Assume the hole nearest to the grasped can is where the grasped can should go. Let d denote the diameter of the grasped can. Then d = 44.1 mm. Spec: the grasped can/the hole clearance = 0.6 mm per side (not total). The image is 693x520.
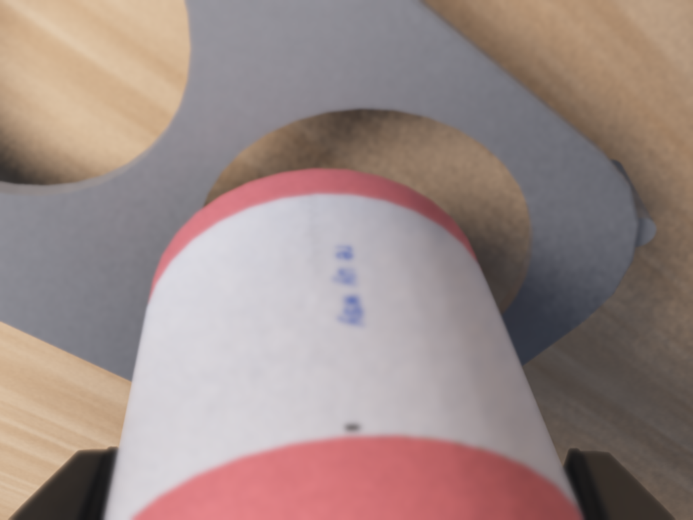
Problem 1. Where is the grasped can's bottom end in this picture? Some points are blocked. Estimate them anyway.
(318, 304)

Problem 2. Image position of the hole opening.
(364, 259)

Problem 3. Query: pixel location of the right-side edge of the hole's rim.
(530, 261)

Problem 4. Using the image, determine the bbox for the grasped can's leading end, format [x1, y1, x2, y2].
[169, 175, 461, 405]

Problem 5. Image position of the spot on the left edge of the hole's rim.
(197, 257)

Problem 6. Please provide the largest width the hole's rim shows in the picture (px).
336

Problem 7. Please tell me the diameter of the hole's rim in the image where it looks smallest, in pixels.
262

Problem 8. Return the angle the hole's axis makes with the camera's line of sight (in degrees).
39

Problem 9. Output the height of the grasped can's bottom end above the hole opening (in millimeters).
4

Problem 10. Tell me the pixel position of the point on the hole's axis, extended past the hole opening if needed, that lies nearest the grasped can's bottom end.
(364, 276)

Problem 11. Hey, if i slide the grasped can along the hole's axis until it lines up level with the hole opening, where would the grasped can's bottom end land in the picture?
(319, 287)

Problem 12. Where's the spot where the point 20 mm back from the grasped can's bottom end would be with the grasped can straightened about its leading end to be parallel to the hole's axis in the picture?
(313, 422)

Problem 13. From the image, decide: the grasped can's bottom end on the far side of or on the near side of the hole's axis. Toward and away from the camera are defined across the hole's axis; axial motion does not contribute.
far side

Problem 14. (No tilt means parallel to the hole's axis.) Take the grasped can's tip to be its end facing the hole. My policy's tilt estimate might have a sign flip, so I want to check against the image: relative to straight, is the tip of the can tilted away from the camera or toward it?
The tip is tilted away from the camera.

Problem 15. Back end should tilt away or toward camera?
away

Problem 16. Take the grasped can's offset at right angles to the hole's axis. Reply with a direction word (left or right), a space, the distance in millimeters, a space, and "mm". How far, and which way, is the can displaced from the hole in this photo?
left 6 mm

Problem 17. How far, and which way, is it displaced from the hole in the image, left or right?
6 mm left
